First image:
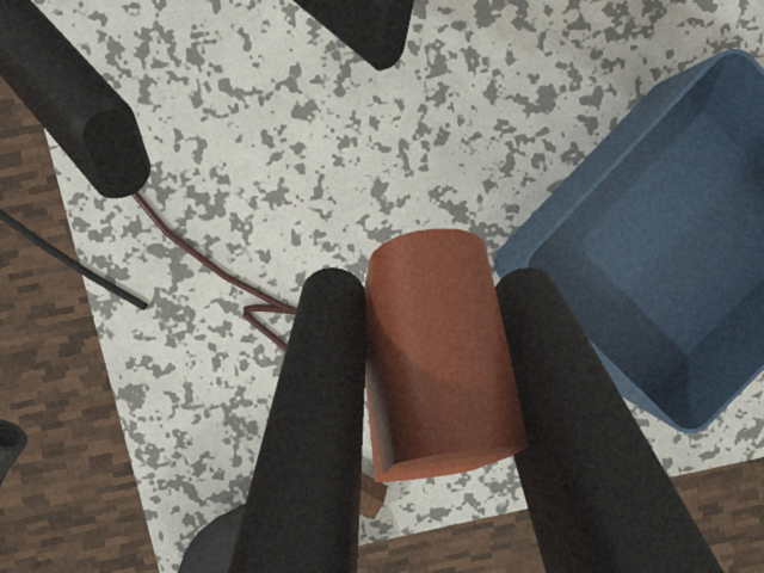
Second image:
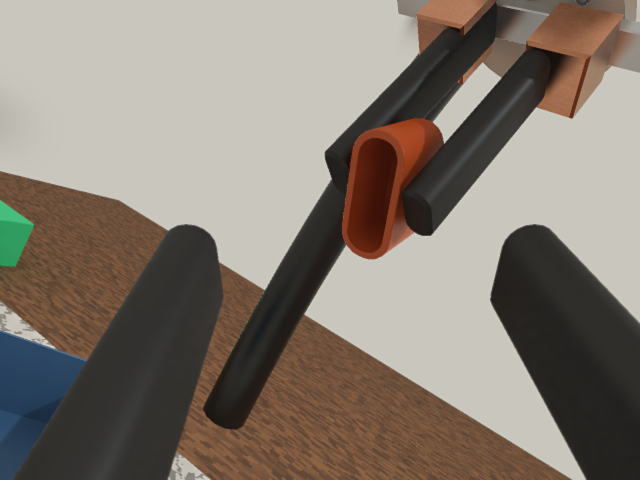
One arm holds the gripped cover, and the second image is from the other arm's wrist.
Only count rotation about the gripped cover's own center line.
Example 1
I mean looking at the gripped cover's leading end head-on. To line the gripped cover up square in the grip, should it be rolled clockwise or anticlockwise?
Clockwise
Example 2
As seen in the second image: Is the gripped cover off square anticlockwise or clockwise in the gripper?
Anticlockwise
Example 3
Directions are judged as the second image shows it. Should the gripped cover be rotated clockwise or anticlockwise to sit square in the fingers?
Clockwise
